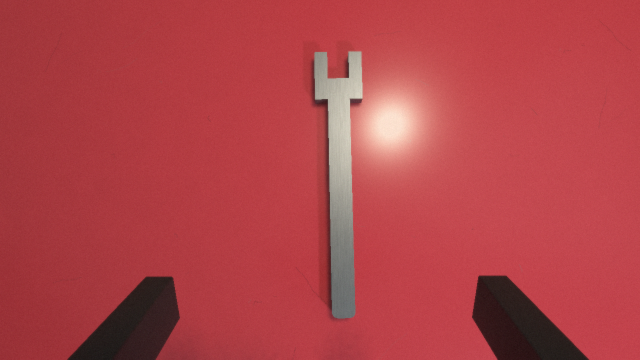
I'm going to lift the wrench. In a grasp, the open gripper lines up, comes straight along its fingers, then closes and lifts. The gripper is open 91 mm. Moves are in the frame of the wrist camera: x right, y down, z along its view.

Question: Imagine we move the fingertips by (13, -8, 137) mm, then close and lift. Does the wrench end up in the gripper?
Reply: Yes.
